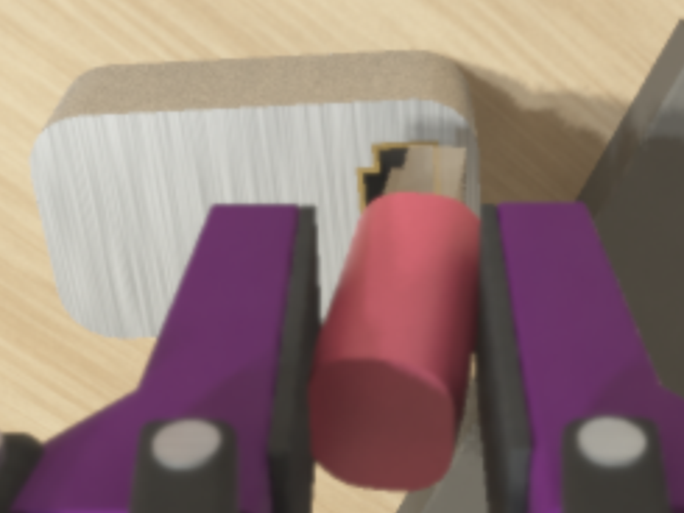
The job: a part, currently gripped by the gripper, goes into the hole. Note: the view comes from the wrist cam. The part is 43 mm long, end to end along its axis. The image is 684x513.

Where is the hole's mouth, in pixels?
(407, 189)
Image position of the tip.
(438, 188)
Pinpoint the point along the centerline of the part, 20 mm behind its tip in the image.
(415, 281)
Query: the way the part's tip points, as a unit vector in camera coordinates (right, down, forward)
[0.14, -0.55, 0.82]
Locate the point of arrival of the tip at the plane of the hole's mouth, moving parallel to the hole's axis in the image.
(435, 143)
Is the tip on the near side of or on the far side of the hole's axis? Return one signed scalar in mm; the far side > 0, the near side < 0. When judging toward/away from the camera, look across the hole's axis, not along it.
-6
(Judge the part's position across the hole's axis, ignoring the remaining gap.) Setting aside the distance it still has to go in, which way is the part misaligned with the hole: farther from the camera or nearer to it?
Nearer
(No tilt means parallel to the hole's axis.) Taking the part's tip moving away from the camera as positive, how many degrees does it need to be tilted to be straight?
3°
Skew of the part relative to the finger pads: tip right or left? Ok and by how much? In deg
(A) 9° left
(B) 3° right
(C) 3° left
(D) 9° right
D
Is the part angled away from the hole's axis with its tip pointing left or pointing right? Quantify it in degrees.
Right, 9°
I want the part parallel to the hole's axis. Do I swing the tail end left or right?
Right
